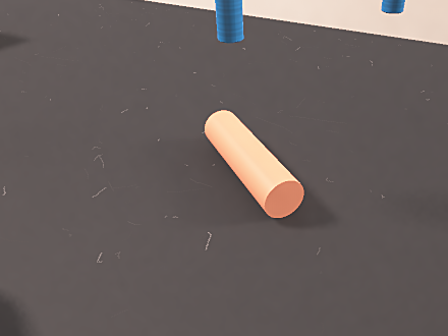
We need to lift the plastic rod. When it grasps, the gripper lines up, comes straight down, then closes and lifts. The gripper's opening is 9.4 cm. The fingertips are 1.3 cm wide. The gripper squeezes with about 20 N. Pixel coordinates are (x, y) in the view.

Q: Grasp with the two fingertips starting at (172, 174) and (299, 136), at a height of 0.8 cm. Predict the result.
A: It's held firmly, and lifts cleanly.
